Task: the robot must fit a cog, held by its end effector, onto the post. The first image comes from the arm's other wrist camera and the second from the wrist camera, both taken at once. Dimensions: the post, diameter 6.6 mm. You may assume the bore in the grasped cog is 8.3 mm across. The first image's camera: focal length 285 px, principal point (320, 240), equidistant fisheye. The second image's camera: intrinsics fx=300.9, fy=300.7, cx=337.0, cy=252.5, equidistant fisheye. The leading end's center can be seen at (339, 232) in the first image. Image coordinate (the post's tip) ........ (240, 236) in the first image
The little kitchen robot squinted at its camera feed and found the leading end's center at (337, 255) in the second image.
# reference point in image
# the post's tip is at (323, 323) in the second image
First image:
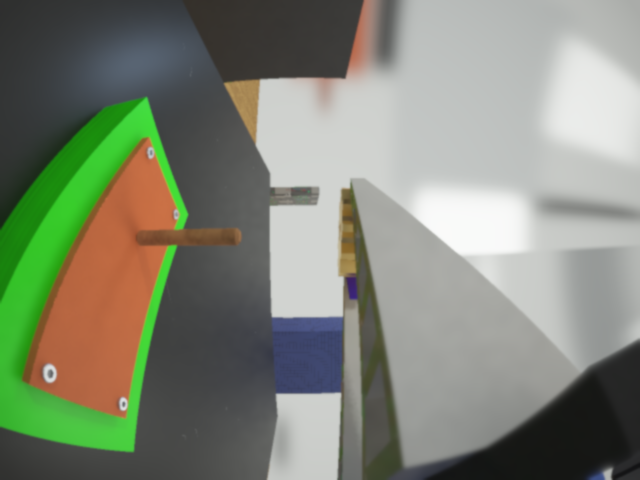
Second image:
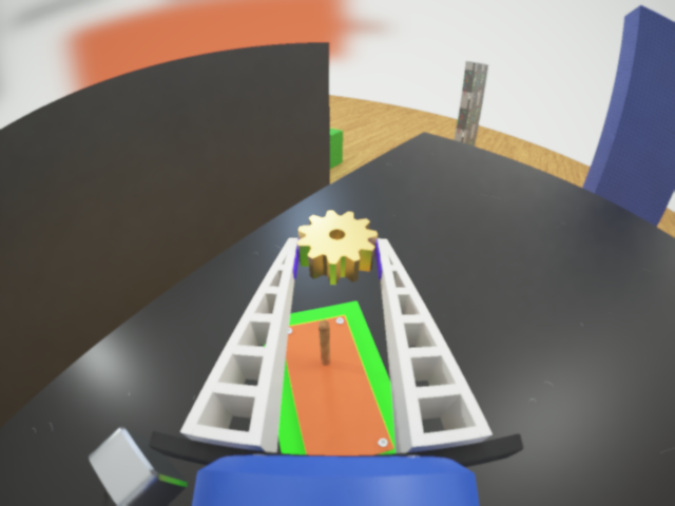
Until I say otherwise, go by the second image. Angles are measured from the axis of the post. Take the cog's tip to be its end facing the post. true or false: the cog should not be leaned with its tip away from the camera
true
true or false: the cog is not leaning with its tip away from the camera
false
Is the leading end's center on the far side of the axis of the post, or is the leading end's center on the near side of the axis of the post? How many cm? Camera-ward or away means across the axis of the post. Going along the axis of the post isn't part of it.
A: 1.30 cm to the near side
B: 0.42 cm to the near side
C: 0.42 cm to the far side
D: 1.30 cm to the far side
D
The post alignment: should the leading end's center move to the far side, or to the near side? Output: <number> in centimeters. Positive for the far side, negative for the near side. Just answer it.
-1.30
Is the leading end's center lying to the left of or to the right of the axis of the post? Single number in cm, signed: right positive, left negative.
0.77
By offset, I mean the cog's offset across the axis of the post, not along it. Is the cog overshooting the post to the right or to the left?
right
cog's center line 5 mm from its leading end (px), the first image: (351, 232)
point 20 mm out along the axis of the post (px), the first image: (292, 236)
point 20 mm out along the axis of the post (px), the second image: (322, 300)
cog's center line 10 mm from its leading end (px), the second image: (337, 241)
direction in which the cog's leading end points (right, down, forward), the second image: [0.00, 0.72, 0.70]
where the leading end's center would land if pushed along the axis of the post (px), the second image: (336, 305)
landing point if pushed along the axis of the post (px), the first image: (248, 233)
